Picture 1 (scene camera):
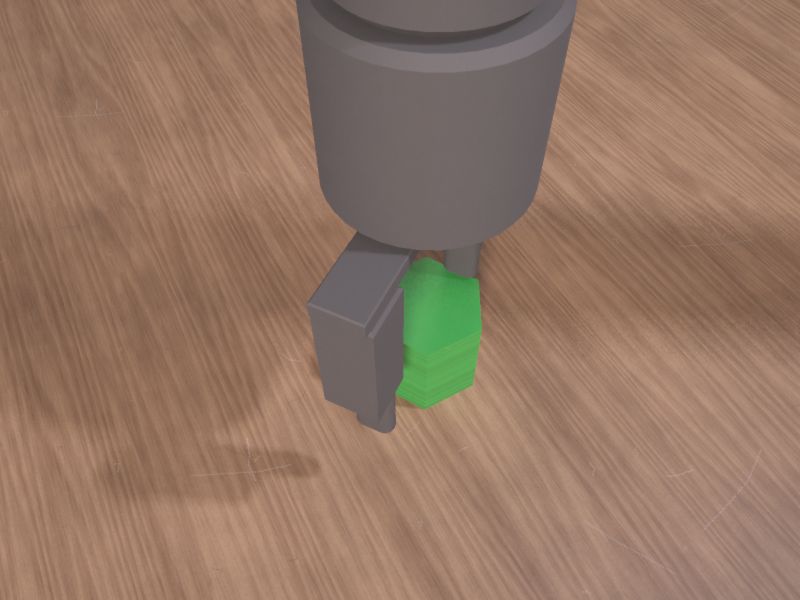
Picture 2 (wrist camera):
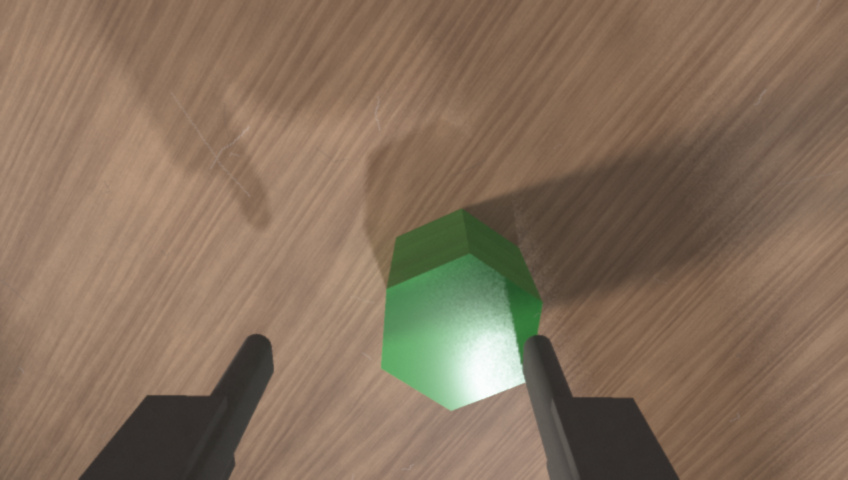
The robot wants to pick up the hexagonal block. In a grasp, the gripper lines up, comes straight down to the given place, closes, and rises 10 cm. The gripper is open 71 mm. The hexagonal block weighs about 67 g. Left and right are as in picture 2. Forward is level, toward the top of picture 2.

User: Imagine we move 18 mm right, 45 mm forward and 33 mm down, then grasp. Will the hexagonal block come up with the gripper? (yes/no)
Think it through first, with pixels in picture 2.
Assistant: Open fingertips: (346, 175) and (572, 175)
Their height above the table: 13 mm
Way in: clear.
Between the pads: nothing. They close 7 mm to the side of it.
Answer: no

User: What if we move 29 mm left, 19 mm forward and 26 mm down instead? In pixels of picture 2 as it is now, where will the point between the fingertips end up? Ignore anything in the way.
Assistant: (309, 260)

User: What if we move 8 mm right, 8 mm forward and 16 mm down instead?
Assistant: (426, 304)

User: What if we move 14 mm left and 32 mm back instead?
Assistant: (352, 446)

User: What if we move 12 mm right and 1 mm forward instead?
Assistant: (439, 351)
